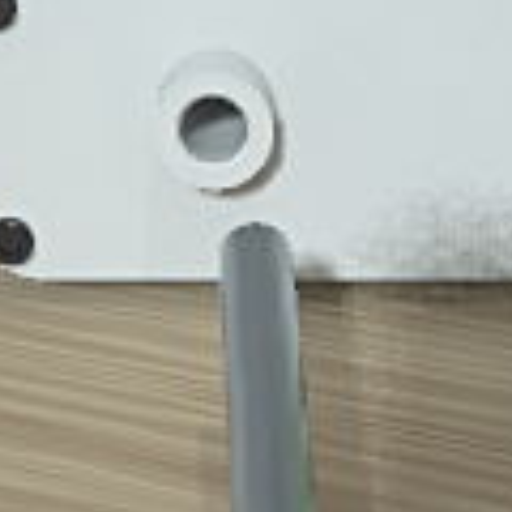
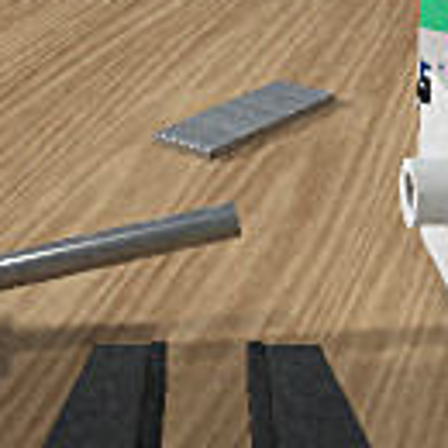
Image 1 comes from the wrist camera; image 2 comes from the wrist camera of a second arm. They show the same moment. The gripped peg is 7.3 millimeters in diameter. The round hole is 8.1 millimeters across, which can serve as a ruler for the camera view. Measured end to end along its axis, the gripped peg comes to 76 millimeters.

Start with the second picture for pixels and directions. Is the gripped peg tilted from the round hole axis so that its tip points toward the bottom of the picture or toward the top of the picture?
up
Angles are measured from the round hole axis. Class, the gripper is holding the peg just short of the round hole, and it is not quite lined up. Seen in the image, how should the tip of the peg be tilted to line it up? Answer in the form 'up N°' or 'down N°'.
down 9.4°
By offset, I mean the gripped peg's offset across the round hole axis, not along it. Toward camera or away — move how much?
4 mm away from the camera.
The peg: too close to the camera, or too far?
Too close
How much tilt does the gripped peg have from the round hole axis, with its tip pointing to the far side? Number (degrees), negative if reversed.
-1.3
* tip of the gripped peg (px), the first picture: [255, 254]
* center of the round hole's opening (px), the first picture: [213, 131]
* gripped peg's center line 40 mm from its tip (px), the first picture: [272, 498]
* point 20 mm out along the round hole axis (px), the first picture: [207, 189]
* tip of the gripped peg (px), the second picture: [237, 219]
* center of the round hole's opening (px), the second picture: [408, 192]
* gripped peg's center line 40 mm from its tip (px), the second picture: [37, 264]
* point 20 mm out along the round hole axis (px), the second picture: [310, 197]
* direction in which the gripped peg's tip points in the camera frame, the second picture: [0.98, -0.22, 0.02]
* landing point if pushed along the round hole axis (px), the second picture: [413, 210]
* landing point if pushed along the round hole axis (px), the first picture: [259, 144]
